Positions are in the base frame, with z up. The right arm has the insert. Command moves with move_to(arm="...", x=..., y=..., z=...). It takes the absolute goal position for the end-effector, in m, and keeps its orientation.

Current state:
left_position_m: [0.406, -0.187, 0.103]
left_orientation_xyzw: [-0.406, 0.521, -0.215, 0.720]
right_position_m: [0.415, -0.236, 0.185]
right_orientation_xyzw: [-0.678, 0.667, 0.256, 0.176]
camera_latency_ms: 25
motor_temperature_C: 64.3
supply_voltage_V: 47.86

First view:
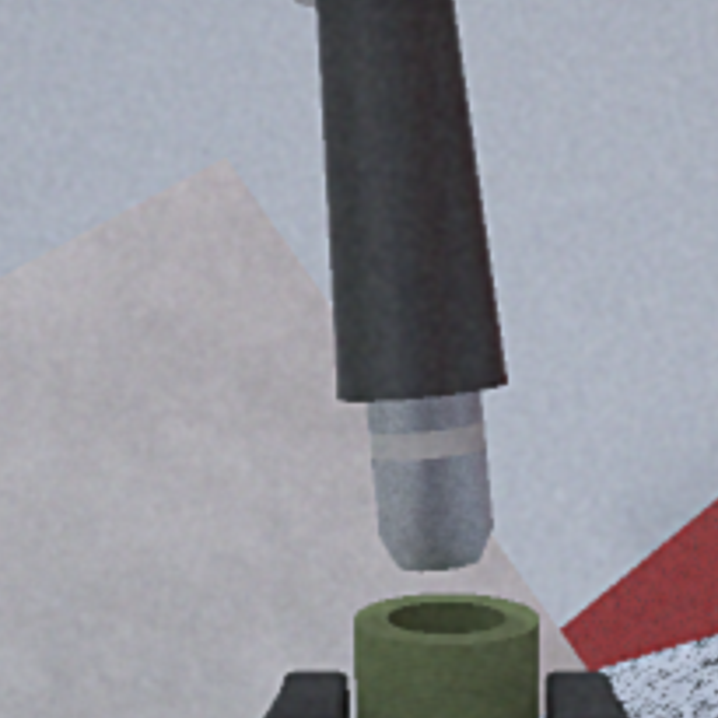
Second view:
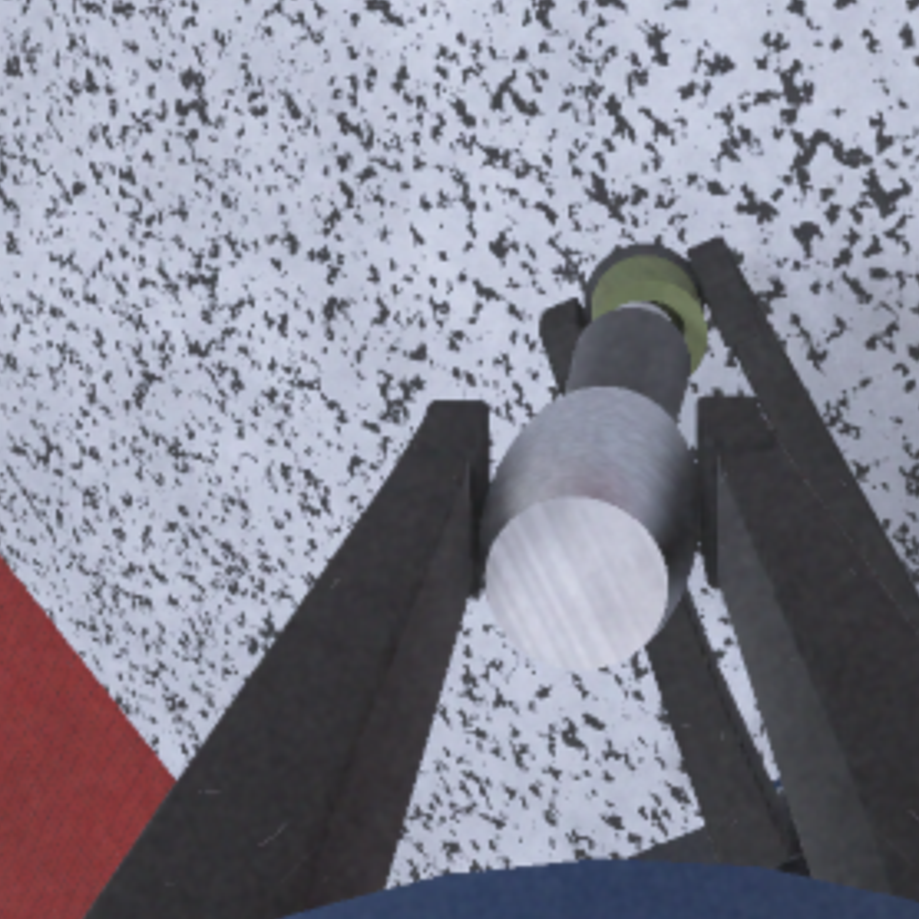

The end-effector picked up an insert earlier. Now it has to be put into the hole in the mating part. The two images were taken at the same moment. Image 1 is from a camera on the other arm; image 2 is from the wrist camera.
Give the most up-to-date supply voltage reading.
47.86 V

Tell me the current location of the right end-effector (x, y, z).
[0.415, -0.236, 0.185]
